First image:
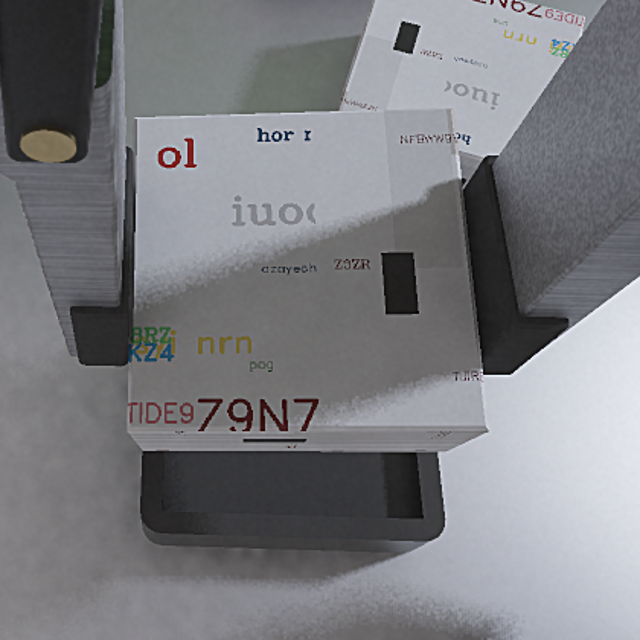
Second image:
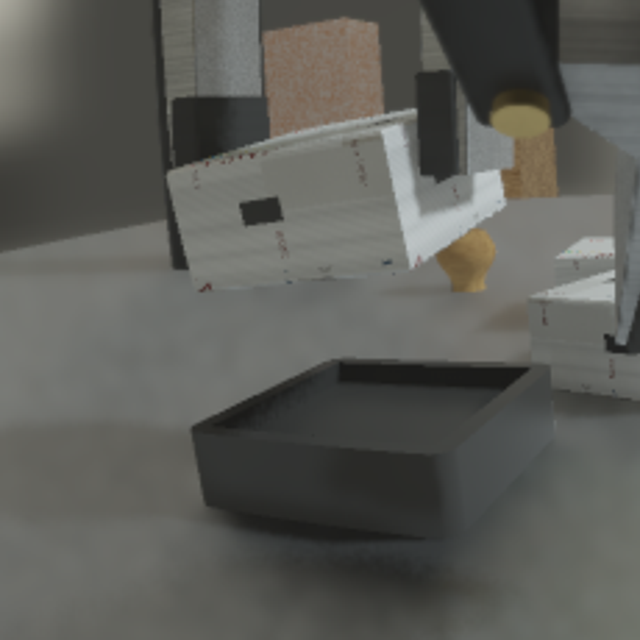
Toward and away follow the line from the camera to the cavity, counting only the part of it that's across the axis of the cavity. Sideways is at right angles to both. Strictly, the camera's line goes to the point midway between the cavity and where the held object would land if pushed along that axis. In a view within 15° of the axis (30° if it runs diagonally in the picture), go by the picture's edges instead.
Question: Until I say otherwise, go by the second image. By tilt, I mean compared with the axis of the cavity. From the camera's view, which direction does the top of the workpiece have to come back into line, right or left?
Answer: Right
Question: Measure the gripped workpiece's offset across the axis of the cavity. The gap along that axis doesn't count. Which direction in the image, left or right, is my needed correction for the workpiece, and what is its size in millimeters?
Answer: Right, 1.0 mm
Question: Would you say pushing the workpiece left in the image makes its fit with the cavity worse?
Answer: Yes
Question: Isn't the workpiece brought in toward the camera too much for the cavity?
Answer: No
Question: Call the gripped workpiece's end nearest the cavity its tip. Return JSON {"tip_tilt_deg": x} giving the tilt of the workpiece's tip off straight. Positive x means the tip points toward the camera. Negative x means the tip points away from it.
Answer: {"tip_tilt_deg": -4}
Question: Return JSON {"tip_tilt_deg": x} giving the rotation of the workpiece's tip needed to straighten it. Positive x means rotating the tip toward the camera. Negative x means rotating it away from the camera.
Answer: {"tip_tilt_deg": 4}
